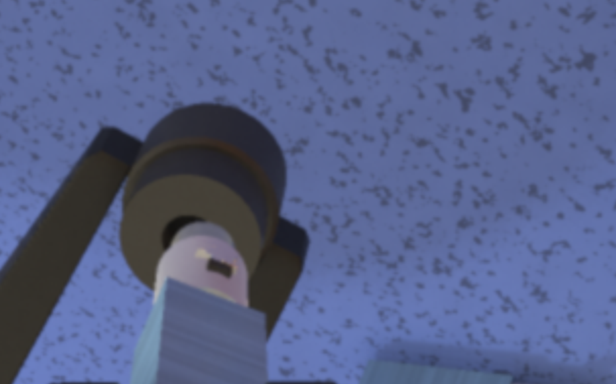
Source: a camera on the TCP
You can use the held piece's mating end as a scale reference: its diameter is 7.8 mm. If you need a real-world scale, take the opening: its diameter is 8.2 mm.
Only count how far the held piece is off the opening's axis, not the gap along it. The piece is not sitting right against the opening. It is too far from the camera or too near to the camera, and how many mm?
Too near to the camera, by 14.8 mm.
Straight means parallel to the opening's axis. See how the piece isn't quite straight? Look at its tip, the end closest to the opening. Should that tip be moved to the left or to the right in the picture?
Right
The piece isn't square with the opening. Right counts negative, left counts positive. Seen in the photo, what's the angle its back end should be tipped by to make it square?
5°
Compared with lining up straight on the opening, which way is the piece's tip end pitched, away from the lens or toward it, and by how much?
Away from the lens, 7°
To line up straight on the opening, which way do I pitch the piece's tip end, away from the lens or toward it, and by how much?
Toward the lens, 7°
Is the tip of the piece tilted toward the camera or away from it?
away
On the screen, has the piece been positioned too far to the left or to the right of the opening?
It has been positioned too far to the right.
